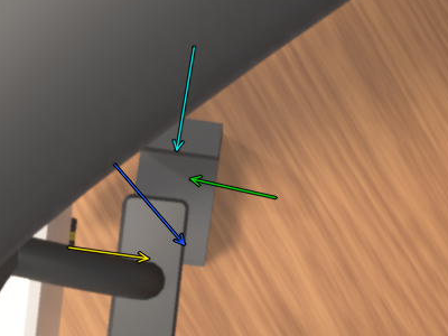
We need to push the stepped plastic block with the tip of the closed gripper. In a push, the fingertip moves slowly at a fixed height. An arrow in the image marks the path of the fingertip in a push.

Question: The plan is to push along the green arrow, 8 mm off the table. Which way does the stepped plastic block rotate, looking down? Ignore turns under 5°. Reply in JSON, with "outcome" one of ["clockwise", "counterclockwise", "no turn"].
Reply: {"outcome": "no turn"}
